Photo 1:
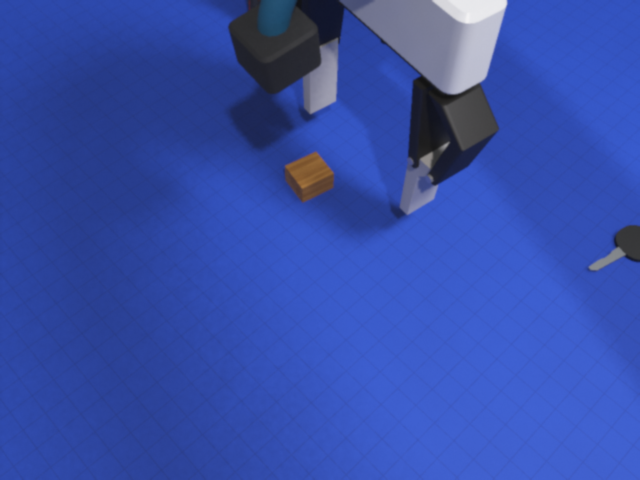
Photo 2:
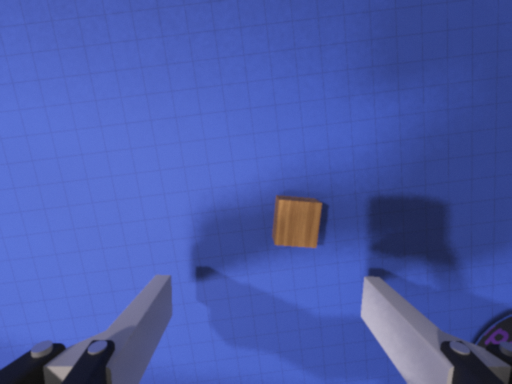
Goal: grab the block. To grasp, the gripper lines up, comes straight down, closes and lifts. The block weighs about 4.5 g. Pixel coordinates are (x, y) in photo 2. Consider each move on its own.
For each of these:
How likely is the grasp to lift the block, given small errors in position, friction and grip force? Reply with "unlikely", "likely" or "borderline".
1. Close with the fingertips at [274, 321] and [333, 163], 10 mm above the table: likely
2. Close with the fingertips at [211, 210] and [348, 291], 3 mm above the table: unlikely
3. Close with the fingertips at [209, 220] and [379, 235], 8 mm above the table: likely
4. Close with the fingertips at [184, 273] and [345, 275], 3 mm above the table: unlikely
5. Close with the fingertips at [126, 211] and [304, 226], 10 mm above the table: unlikely
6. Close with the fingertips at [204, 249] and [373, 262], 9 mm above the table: borderline
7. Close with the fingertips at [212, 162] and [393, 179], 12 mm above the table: unlikely
